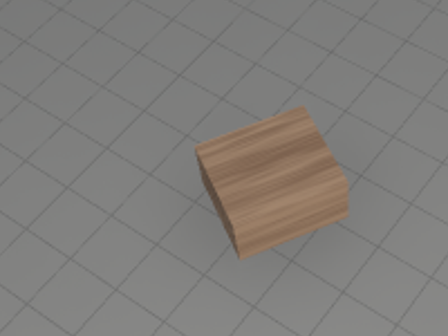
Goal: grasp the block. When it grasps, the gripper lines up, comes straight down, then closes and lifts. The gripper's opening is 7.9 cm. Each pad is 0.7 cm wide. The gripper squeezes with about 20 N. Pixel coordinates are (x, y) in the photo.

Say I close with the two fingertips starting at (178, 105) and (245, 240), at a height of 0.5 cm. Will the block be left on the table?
Yes
